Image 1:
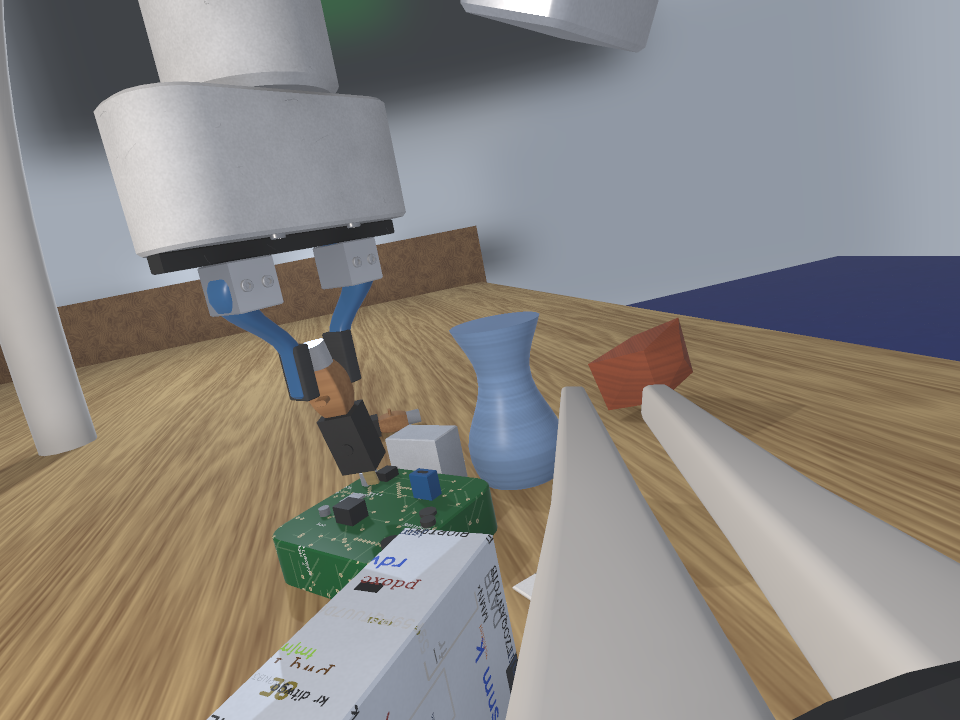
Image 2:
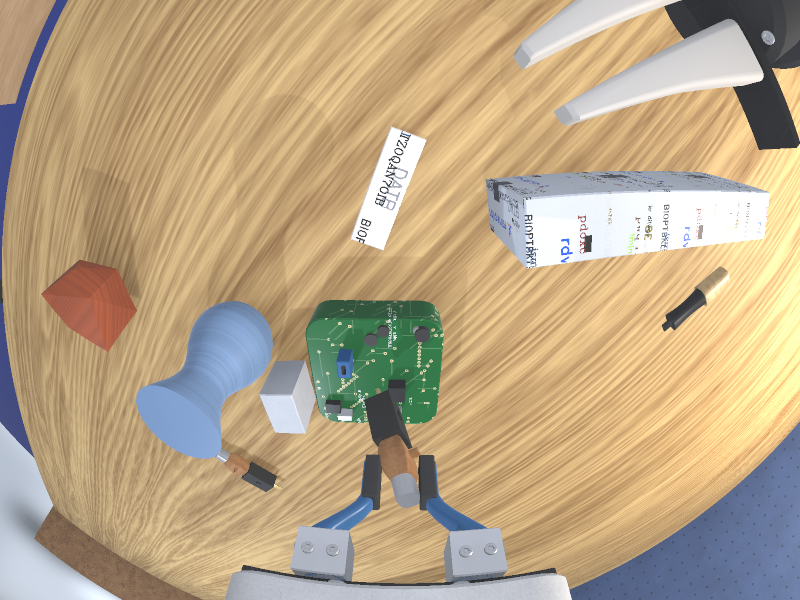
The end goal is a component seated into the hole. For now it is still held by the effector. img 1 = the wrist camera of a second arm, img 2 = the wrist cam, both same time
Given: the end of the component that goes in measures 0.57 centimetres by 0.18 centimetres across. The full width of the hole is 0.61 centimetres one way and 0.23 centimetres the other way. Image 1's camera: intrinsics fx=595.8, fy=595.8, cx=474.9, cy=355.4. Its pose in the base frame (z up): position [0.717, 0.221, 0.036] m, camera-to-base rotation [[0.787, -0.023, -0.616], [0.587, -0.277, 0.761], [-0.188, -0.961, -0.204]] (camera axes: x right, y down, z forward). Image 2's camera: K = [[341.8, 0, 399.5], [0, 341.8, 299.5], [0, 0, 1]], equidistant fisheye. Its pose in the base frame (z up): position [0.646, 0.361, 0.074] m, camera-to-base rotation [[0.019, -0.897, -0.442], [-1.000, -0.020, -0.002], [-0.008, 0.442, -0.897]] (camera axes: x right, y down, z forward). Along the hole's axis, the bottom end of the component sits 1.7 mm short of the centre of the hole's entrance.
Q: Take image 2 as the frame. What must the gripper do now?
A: Tilt the component's tail end 12.7° left and 2.6° farther from the camera, pivoting on its tip. Twist it 21.5° clockwise, as seen from its tail end. Move the component 19.3 mm left and 8.7 mm closer to the camera. Then slide it straight in.
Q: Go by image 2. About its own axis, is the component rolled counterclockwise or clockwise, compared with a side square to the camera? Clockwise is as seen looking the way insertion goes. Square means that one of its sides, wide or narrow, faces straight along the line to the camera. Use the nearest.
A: Counterclockwise
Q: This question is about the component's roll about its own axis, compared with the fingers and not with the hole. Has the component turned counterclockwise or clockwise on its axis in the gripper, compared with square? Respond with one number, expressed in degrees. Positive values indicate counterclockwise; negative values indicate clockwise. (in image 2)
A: 21.5
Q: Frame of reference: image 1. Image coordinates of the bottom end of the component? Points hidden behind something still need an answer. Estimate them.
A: (373, 483)
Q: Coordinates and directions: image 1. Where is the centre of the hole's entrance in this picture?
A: (422, 471)
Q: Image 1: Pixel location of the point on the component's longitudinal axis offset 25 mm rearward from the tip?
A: (350, 434)
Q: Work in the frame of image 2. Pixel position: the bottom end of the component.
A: (378, 391)
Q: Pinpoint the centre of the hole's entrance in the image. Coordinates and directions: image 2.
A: (343, 370)
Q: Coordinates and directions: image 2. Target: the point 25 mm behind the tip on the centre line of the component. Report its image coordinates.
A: (388, 426)
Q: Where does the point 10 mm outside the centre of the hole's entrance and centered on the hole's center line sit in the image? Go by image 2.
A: (340, 383)
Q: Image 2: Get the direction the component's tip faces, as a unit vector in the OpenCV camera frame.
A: [-0.22, -0.43, 0.88]
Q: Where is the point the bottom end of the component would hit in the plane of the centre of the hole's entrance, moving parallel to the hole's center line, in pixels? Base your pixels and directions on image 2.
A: (379, 389)
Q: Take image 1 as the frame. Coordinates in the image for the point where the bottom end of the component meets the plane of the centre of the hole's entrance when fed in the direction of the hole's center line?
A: (374, 487)
